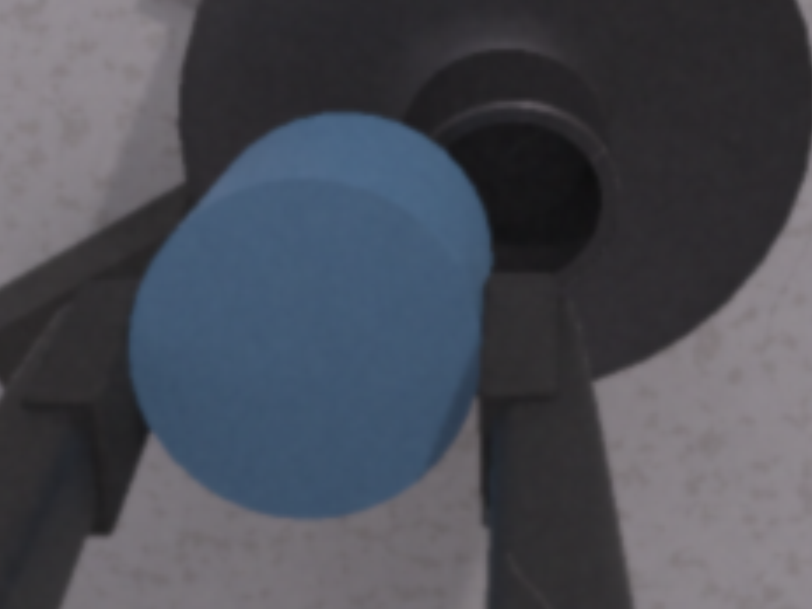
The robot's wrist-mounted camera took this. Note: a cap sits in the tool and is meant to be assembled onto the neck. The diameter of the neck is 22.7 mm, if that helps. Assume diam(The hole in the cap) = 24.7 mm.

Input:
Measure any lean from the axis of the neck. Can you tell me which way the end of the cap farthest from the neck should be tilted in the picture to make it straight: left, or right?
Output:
Right
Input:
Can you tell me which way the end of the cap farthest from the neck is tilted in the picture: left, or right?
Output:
Left
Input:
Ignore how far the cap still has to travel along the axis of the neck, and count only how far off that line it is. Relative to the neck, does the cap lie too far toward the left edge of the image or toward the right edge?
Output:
It lies too far toward the left edge.
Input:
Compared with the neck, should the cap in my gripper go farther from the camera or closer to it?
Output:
It should go closer to the camera.
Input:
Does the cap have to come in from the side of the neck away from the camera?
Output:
Yes
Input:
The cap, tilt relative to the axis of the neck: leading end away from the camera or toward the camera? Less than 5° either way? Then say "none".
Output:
Away
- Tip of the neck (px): (511, 204)
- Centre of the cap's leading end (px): (346, 255)
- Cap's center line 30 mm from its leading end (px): (307, 346)
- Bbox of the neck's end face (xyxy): [404, 108, 617, 297]
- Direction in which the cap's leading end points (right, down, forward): [-0.01, -0.12, 0.99]
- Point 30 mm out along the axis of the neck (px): (530, 365)
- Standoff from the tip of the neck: 7.2 mm
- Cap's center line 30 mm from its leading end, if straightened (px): (335, 434)
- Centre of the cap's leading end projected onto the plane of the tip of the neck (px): (348, 221)
